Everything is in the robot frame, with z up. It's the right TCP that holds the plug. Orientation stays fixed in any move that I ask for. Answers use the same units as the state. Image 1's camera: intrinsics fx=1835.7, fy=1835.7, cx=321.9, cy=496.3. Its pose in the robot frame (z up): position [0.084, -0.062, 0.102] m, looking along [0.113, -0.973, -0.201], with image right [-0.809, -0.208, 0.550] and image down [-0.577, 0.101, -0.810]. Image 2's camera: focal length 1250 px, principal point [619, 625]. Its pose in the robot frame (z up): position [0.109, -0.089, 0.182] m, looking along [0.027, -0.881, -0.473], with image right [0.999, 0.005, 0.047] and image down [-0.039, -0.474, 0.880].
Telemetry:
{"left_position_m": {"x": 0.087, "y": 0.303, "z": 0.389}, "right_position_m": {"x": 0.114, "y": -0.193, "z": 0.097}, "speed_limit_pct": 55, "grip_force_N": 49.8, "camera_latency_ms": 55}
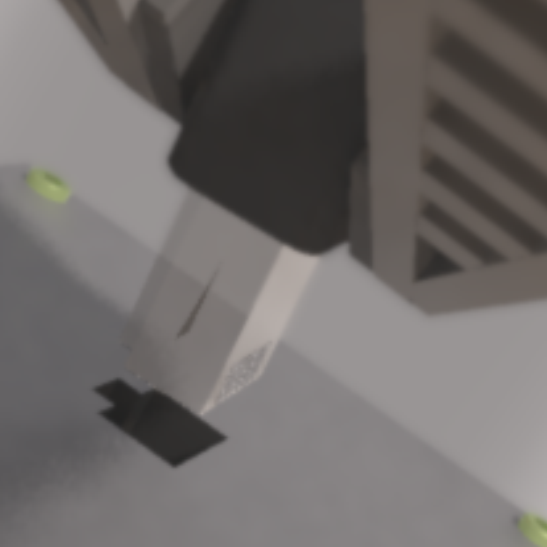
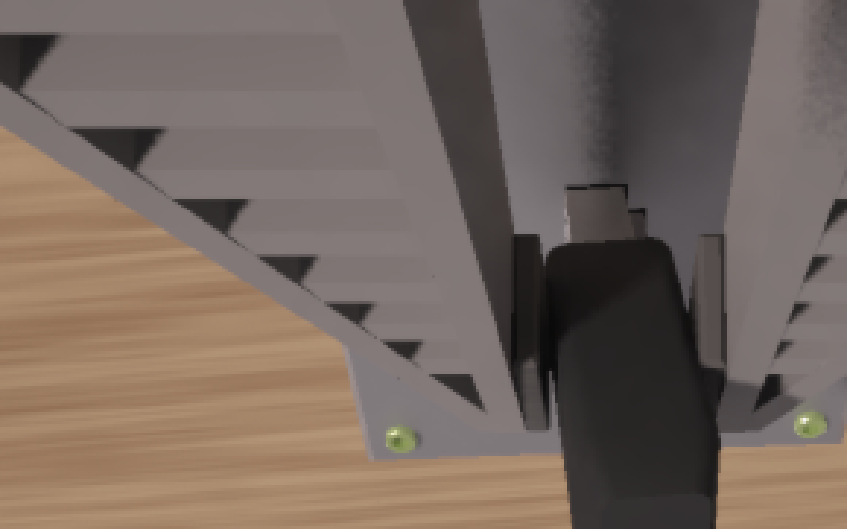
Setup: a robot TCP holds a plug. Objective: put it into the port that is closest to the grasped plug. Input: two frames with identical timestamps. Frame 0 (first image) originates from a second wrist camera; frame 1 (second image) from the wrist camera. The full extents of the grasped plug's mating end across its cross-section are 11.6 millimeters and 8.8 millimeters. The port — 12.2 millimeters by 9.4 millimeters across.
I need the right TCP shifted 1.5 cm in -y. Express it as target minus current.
{"x": 0.000, "y": -0.015, "z": 0.000}
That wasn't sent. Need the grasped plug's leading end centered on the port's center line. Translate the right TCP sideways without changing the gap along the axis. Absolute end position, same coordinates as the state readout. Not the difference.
{"x": 0.115, "y": -0.197, "z": 0.098}
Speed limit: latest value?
55%
